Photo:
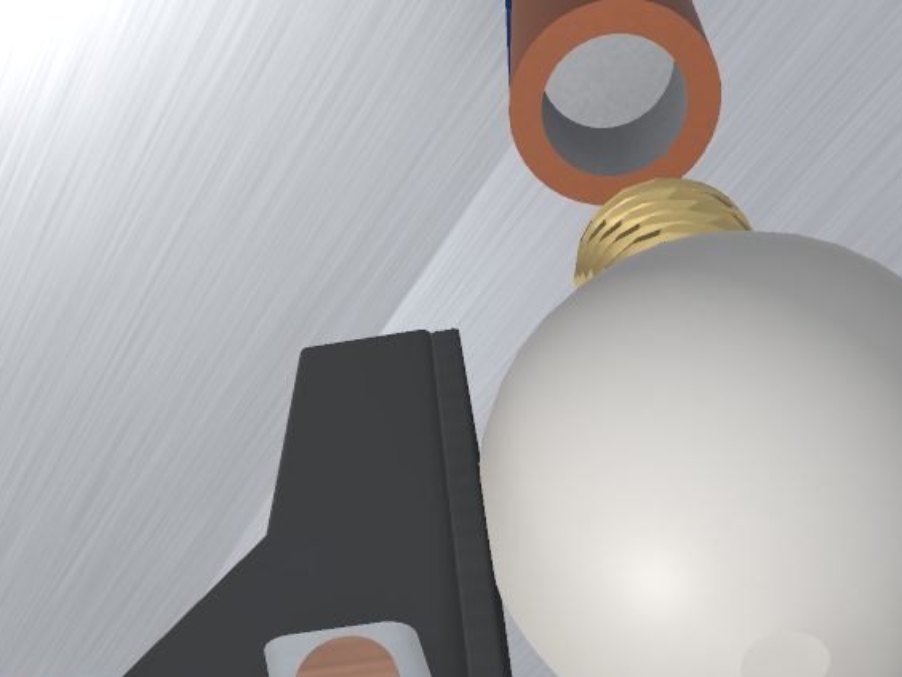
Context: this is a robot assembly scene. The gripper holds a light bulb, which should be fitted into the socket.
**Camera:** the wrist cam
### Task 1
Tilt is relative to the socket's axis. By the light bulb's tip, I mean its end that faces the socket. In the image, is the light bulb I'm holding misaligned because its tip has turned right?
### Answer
No
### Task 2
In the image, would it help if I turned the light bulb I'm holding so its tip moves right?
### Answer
Yes
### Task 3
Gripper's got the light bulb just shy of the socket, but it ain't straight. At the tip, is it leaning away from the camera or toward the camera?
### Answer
Away
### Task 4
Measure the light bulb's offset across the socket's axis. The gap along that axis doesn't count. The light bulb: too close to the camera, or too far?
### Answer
Too close
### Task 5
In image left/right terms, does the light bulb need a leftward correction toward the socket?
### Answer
Yes
